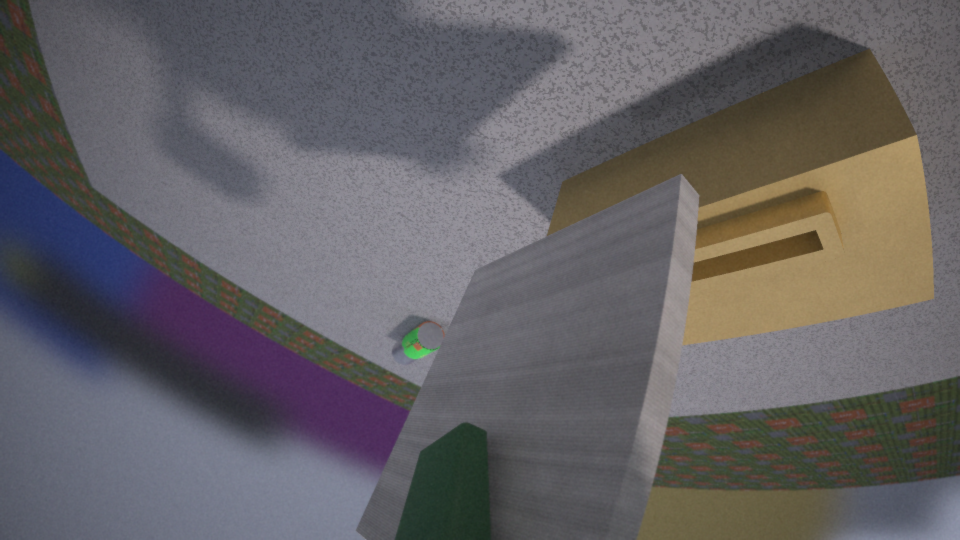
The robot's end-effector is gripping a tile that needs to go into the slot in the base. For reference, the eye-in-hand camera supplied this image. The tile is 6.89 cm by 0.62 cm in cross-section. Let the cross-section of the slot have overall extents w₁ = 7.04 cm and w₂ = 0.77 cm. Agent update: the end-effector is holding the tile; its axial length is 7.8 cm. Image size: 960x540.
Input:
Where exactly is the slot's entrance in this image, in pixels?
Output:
(692, 272)
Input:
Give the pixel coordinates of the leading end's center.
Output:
(566, 238)
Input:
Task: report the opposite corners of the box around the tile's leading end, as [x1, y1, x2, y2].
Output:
[475, 173, 699, 280]
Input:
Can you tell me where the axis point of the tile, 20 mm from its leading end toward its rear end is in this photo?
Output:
(541, 310)
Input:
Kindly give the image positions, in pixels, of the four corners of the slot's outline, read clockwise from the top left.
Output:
(582, 289), (815, 229), (823, 249), (597, 302)
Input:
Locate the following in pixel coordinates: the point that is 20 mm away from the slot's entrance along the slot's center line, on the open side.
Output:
(685, 341)
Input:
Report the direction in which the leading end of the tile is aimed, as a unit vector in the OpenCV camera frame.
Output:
[0.36, -0.79, 0.50]
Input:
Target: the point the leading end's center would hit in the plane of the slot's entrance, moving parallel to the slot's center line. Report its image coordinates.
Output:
(571, 217)
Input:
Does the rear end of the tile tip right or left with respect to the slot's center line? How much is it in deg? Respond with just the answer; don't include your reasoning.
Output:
2° left
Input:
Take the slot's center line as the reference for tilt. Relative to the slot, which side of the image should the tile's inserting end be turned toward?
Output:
Left
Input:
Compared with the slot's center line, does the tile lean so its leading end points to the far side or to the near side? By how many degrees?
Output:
3° to the far side
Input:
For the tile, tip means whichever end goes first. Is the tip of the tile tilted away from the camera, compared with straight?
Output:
Yes
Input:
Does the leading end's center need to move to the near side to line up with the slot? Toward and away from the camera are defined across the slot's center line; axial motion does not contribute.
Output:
no
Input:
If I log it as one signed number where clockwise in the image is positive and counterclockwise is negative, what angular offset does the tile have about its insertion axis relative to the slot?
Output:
-4°
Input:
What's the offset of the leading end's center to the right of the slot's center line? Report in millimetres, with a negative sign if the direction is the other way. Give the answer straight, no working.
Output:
-32.5
